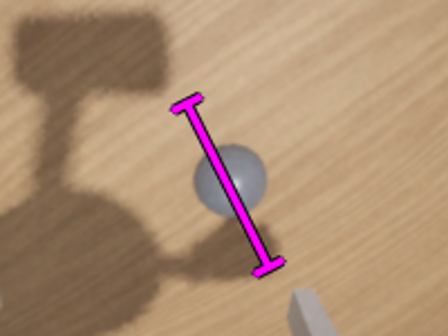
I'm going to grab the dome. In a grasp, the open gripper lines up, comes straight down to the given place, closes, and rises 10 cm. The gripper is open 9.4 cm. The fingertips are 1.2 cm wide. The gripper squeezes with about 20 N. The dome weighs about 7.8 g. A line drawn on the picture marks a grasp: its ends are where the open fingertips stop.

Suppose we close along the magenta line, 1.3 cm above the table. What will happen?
It slips out of the fingers as they lift.
